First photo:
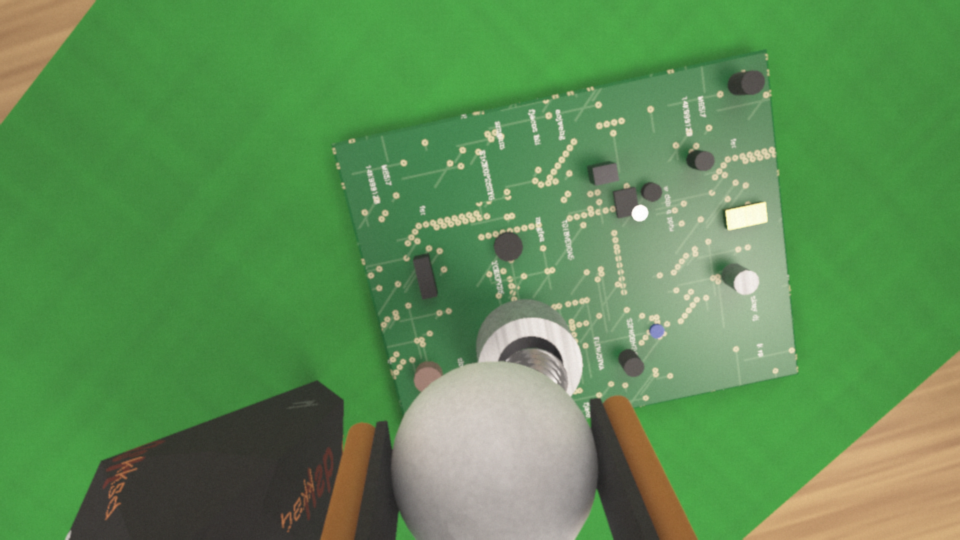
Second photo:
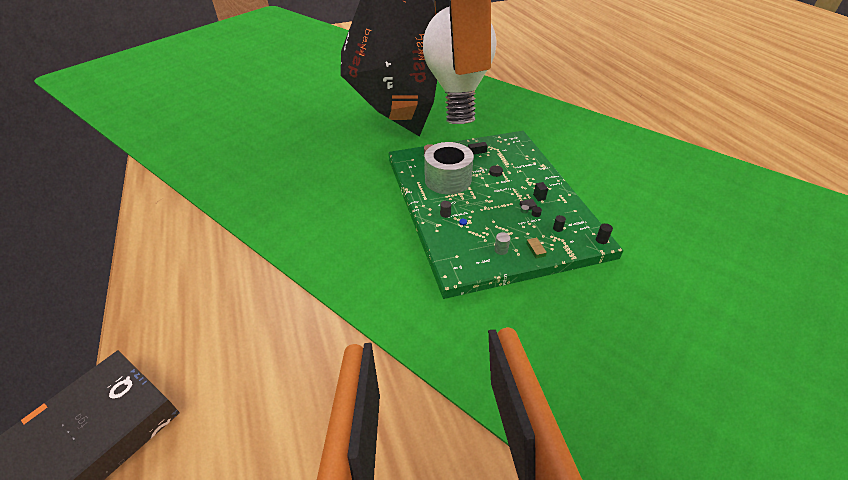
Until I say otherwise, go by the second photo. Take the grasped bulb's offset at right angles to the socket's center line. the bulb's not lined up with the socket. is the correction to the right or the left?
to the left
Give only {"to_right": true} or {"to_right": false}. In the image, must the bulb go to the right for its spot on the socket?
{"to_right": false}
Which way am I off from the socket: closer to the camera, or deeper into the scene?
Deeper into the scene.
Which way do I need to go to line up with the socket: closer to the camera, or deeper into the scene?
Closer to the camera.
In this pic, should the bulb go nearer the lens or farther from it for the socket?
Nearer
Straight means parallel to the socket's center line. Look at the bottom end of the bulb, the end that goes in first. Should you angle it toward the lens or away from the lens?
away
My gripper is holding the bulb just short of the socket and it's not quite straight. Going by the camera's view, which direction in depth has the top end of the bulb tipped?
Away from the camera
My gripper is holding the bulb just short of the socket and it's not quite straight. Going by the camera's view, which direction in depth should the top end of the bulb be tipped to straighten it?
Toward the camera
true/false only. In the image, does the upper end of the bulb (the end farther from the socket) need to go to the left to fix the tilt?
false
